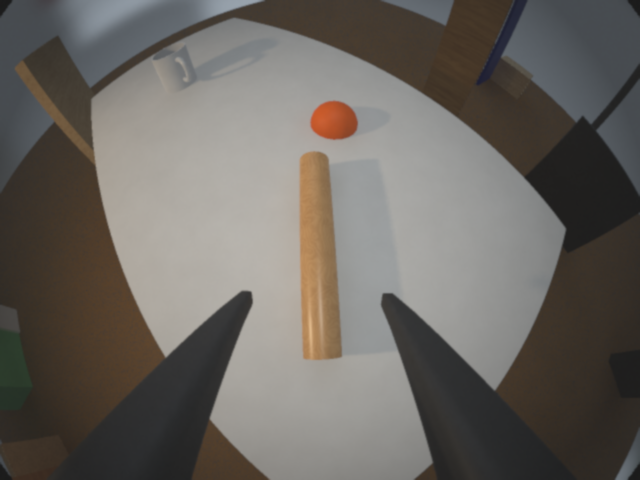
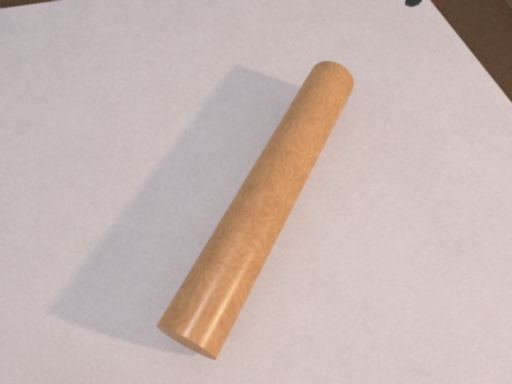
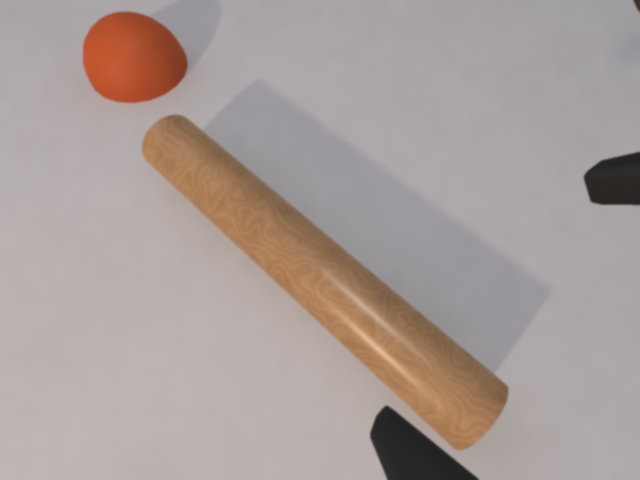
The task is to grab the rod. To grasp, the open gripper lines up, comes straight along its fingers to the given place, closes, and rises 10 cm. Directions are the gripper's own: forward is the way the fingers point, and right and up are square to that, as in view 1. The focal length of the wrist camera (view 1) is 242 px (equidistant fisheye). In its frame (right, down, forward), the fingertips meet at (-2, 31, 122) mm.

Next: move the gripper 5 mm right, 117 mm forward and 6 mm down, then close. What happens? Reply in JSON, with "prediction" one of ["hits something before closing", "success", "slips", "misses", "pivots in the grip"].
{"prediction": "success"}
